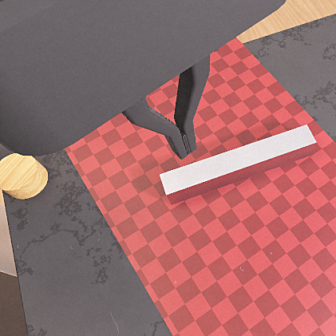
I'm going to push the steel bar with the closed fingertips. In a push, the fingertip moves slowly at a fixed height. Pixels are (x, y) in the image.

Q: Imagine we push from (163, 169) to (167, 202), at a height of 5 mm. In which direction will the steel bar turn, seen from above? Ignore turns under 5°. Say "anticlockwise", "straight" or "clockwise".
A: anticlockwise
